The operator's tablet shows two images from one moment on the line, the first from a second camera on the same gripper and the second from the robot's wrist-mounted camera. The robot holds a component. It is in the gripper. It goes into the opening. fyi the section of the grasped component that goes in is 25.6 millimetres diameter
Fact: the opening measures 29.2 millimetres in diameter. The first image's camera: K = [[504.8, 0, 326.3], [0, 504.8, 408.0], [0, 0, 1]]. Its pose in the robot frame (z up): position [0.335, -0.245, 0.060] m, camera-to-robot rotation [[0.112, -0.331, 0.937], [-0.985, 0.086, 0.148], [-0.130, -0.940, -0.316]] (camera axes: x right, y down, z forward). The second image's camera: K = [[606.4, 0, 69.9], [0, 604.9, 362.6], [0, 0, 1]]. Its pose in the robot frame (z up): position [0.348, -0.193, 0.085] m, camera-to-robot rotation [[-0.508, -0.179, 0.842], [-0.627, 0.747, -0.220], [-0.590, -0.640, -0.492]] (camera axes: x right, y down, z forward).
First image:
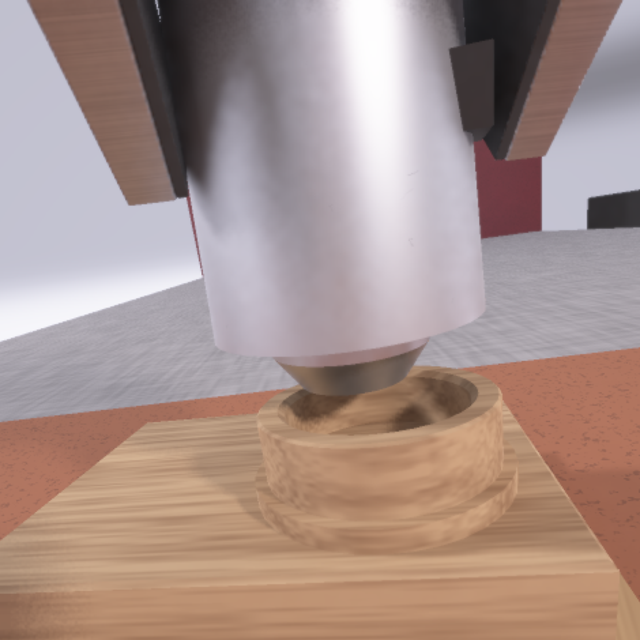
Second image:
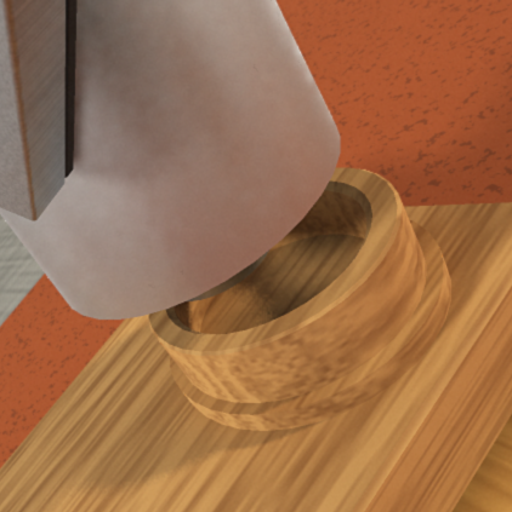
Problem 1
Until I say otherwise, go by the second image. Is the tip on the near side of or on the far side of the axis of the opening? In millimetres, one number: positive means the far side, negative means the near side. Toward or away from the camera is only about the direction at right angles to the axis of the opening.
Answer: 2
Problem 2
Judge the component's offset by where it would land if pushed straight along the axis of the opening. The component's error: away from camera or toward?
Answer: Away from the camera.
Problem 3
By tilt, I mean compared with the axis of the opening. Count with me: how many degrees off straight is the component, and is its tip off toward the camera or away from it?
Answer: 1.7 degrees, away from the camera.
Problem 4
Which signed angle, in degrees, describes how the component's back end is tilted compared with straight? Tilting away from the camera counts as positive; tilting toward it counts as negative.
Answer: -1.7°
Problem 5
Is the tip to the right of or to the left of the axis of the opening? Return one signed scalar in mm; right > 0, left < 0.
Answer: -5
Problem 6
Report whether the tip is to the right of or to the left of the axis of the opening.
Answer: Left
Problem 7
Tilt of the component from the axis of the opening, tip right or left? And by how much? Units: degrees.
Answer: 1.1° left
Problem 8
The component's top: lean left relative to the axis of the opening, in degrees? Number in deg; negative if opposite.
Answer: -1.1
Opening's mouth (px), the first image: (375,397)
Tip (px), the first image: (354,377)
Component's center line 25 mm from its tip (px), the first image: (334,217)
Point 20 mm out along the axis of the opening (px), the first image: (361,266)
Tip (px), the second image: (215,257)
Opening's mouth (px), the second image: (258,254)
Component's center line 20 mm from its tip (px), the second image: (146,147)
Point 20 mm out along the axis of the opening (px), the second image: (189,141)
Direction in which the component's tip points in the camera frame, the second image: [0.57, 0.63, 0.52]
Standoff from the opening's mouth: 2 mm
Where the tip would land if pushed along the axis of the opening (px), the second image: (222,269)
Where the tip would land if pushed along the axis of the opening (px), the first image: (355,390)
